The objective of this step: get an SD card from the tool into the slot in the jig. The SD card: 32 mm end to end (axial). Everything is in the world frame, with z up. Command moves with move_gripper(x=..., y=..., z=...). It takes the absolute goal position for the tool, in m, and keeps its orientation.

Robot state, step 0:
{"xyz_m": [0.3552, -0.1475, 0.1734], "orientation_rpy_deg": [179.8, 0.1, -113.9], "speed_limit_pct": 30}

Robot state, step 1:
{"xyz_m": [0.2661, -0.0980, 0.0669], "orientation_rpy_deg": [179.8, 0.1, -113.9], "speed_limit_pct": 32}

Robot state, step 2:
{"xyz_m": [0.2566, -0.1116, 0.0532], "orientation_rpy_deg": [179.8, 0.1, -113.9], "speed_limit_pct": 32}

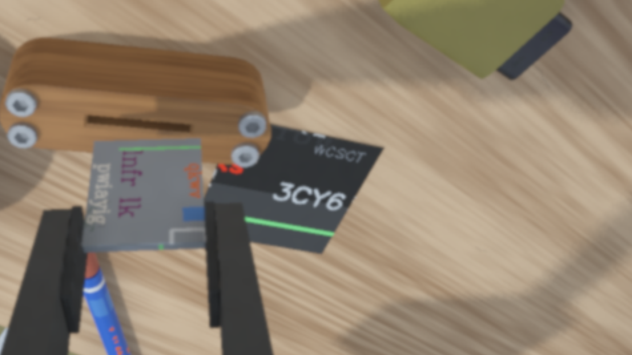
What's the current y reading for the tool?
-0.1116

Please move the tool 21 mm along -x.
move_gripper(x=0.2356, y=-0.1116, z=0.0532)
